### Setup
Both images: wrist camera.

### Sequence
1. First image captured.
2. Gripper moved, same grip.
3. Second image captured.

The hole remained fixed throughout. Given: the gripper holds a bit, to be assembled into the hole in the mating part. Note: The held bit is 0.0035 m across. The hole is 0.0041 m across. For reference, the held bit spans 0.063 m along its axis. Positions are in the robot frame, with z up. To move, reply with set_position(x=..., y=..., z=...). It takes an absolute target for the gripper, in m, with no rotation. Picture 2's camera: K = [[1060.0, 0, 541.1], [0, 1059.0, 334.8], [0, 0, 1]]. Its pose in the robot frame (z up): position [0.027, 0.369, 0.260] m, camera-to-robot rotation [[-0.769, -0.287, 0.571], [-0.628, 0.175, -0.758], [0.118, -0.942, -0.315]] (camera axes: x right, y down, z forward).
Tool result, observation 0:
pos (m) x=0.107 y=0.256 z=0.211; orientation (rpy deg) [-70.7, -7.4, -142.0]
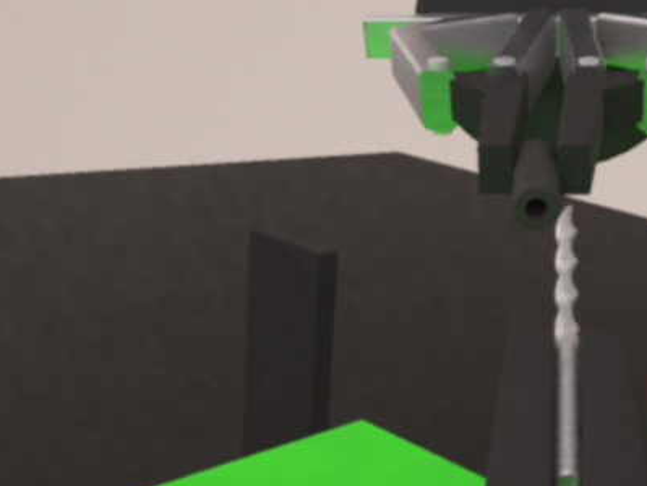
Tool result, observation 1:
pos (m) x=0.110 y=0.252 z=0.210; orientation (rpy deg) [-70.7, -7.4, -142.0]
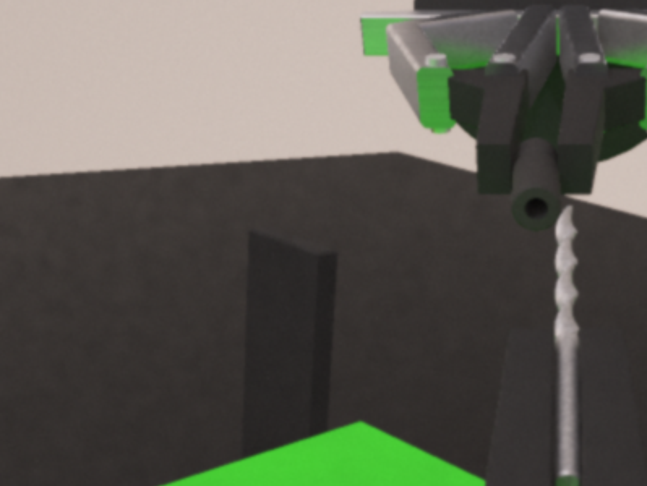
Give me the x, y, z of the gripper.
x=0.110 y=0.252 z=0.210
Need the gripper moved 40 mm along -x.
set_position(x=0.070, y=0.252, z=0.210)
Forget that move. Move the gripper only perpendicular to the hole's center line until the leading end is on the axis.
set_position(x=0.114, y=0.255, z=0.209)
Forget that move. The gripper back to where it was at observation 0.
set_position(x=0.107, y=0.256, z=0.211)
